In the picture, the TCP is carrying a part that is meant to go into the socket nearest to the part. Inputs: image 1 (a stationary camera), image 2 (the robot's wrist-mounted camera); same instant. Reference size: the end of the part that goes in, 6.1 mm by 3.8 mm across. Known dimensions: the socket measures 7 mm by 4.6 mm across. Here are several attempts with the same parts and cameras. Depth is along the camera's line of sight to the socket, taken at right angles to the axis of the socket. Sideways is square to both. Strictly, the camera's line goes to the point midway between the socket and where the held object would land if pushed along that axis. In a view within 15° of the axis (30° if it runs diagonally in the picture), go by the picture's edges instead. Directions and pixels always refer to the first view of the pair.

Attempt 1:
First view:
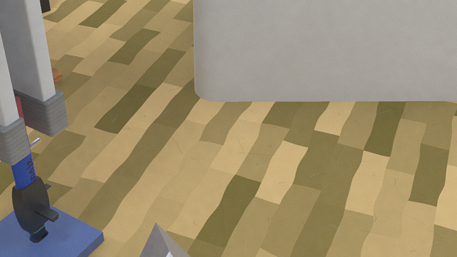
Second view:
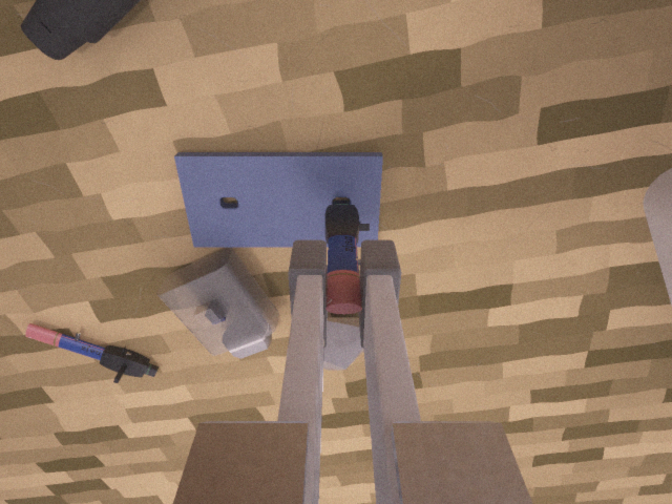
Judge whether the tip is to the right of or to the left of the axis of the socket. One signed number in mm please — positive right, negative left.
0.0

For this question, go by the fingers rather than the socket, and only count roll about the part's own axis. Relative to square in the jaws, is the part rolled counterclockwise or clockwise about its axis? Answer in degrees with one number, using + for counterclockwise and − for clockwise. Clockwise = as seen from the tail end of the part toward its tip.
0.0

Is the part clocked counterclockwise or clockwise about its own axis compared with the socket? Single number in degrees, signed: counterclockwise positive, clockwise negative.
0.0

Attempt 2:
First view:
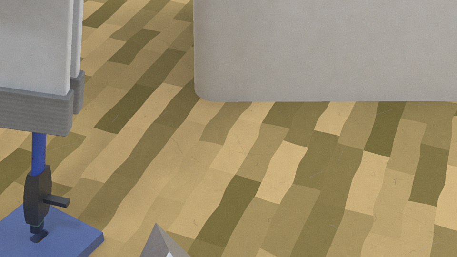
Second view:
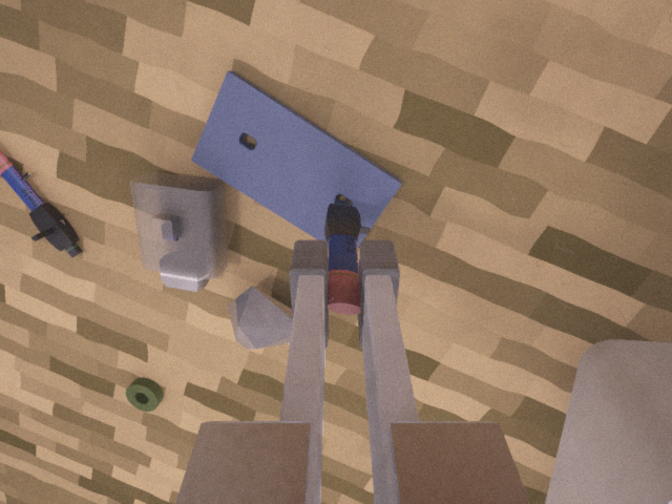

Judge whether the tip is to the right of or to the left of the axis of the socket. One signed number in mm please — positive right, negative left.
-0.2

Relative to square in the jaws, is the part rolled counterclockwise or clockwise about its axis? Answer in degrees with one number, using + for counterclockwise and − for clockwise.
-9.4

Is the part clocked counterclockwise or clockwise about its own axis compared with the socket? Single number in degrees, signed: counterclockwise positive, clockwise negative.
20.6

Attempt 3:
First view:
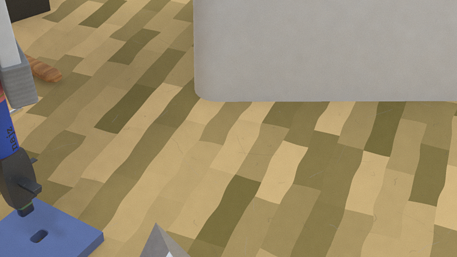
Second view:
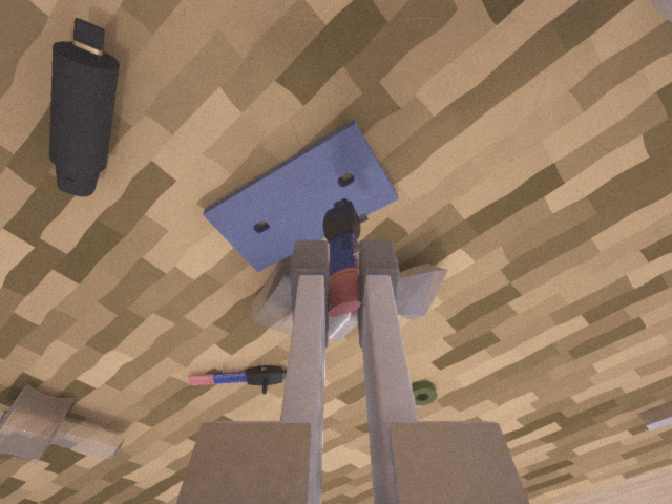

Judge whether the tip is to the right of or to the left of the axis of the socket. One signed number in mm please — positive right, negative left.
-2.5

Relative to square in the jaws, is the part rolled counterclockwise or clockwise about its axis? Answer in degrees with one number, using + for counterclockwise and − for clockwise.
26.3

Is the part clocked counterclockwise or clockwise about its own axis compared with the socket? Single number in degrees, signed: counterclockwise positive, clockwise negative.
-4.8

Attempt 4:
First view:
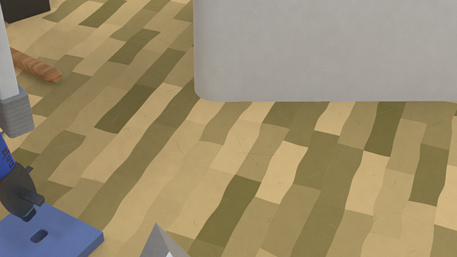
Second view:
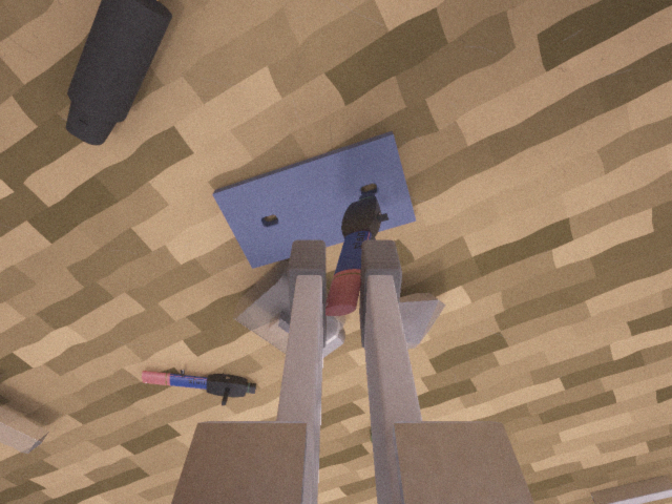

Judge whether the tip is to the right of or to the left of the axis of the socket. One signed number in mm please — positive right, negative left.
-1.7

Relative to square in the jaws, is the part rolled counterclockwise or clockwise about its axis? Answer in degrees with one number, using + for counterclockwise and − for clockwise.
21.8

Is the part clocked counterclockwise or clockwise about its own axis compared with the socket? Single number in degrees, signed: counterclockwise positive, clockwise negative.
2.7

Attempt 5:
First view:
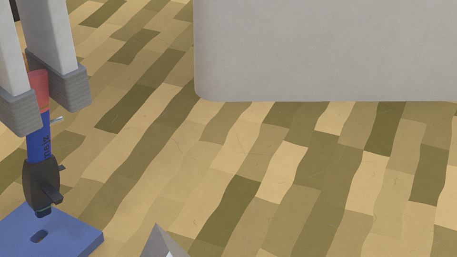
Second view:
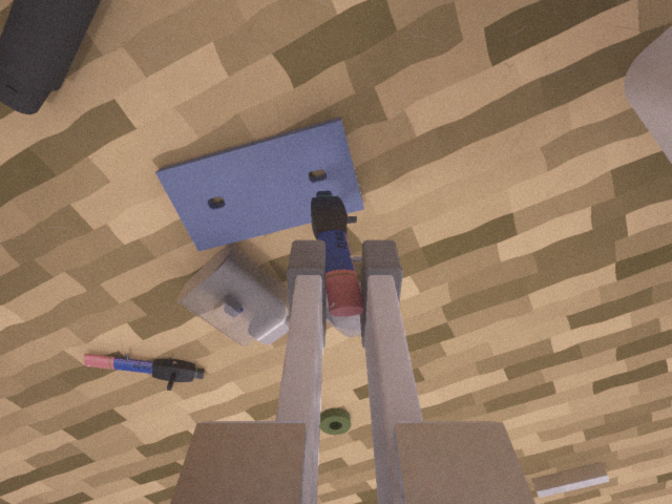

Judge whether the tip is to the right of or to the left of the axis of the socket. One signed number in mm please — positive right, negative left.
3.4

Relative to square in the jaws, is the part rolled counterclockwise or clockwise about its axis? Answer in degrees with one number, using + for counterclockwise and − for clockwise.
-0.3

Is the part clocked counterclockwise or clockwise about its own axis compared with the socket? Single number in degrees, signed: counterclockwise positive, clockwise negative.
-15.1
